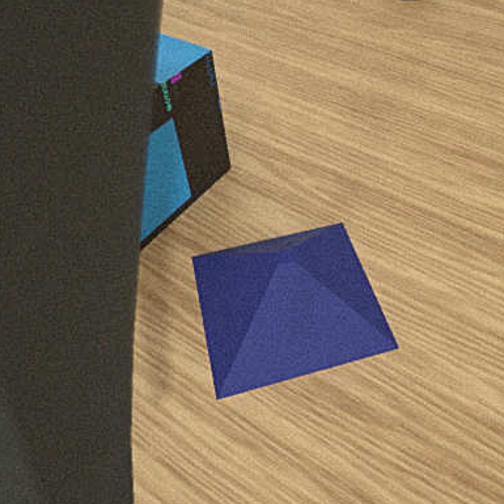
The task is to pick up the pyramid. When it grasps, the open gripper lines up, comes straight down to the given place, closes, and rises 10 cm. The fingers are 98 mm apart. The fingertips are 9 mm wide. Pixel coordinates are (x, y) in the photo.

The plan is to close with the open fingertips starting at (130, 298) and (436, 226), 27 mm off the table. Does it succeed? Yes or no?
No
